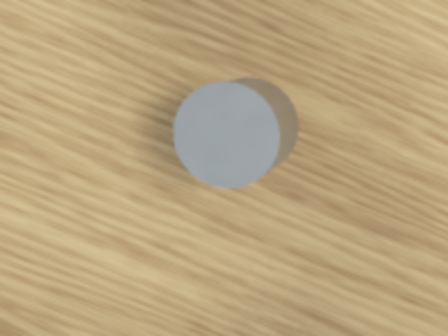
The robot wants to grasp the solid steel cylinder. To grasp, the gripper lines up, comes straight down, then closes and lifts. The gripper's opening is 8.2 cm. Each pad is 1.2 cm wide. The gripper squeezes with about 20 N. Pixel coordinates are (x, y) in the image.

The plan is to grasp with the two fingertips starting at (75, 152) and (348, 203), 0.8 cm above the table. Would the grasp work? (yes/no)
no
